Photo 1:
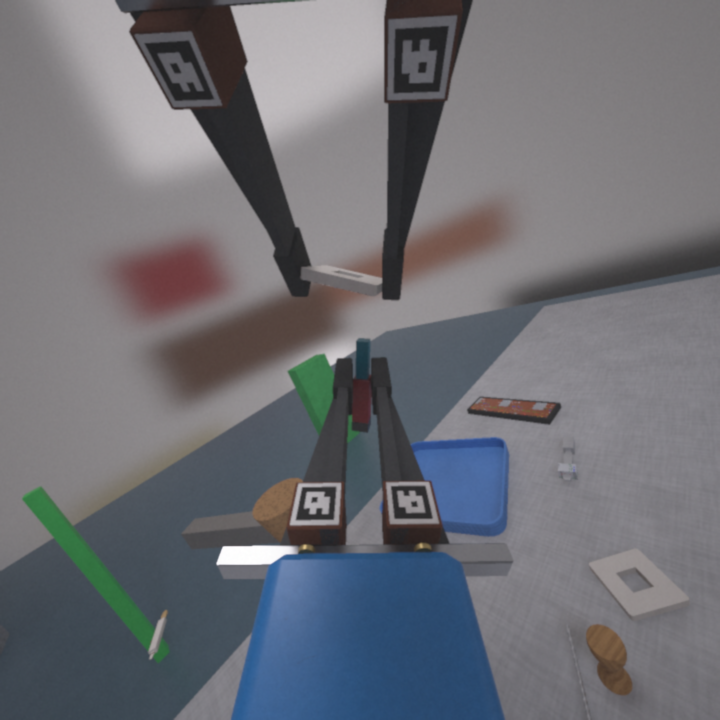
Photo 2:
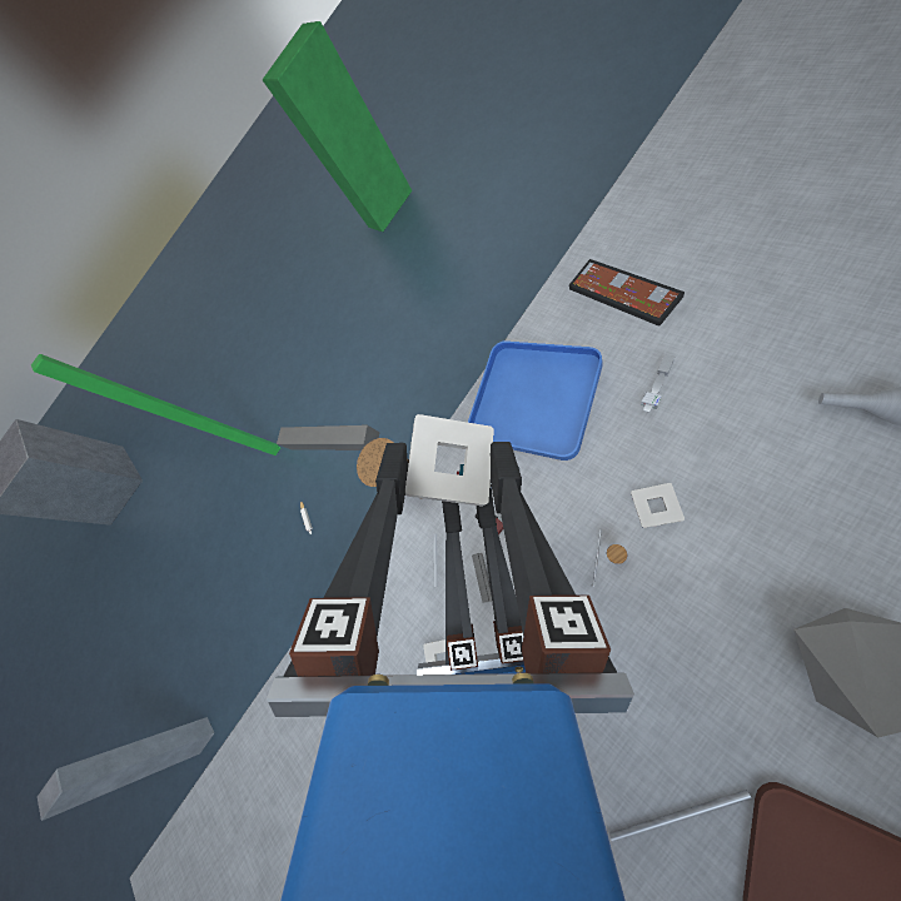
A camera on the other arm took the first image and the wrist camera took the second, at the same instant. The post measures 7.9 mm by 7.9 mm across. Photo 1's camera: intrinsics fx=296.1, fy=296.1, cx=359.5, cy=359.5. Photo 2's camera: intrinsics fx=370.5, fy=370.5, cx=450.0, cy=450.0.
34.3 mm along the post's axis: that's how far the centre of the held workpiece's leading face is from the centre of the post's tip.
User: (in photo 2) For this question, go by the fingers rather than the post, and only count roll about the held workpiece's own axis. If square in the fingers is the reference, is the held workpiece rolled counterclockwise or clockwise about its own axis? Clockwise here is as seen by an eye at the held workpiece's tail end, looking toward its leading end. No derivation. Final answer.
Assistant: clockwise
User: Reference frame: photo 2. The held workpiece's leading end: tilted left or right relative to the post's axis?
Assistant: left
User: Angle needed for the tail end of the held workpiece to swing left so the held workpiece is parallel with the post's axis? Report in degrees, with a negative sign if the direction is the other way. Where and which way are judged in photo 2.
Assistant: 11
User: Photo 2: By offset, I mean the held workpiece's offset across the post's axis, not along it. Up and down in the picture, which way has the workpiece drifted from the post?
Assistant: Down
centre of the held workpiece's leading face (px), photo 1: (346, 284)
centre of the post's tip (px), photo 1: (363, 339)
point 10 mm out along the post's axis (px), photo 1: (363, 324)
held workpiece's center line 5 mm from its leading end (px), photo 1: (348, 275)
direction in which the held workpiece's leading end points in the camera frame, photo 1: [-0.20, 0.91, 0.36]
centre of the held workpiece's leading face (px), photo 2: (449, 461)
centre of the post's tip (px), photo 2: (466, 470)
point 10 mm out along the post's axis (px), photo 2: (466, 466)
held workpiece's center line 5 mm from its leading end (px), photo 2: (451, 459)
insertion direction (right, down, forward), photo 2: [0.00, 0.29, 0.96]
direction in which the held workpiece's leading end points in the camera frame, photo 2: [-0.18, 0.27, 0.94]
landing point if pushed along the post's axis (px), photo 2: (449, 476)
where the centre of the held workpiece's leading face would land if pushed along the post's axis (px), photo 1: (346, 340)
